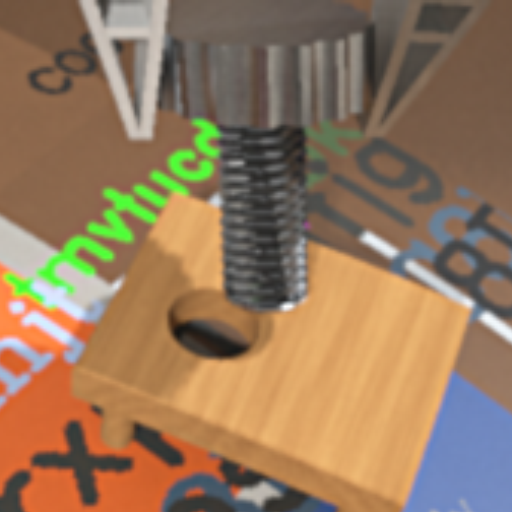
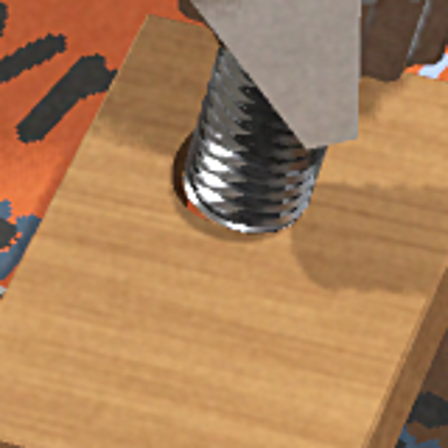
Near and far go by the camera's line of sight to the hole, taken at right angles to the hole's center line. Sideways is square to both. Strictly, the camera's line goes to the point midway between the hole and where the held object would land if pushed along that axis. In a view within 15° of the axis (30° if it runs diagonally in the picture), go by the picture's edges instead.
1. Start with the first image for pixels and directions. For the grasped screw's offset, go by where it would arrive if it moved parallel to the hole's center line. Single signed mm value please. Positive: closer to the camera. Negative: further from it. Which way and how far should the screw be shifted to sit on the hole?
3

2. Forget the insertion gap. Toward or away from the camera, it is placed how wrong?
Too far away from the camera

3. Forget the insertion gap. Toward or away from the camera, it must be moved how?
Toward the camera

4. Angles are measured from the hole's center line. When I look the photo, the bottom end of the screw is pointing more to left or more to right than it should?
right

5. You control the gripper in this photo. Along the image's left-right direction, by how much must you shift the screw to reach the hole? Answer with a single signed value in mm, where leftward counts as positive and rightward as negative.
+6 mm

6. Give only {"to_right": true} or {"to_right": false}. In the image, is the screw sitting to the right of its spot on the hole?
{"to_right": true}

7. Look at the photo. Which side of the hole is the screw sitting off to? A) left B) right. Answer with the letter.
B

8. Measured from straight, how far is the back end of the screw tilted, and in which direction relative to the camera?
20°, away from the camera

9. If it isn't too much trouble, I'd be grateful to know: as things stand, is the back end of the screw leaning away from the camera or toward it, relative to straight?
Away
